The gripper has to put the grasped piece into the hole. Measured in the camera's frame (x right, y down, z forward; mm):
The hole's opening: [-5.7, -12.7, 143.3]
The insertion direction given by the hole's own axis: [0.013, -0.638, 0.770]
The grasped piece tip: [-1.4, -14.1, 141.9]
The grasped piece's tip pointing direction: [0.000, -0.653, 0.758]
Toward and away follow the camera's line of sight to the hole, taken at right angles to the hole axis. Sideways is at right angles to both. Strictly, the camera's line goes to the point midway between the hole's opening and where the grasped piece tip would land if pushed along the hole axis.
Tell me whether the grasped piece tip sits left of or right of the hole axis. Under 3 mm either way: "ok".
right
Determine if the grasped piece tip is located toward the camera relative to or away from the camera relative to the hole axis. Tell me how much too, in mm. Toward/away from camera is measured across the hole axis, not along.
toward, 2.2 mm
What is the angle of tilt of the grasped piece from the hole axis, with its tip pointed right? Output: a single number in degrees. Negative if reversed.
-0.8
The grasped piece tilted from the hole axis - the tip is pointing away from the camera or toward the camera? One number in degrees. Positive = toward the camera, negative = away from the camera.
1.0
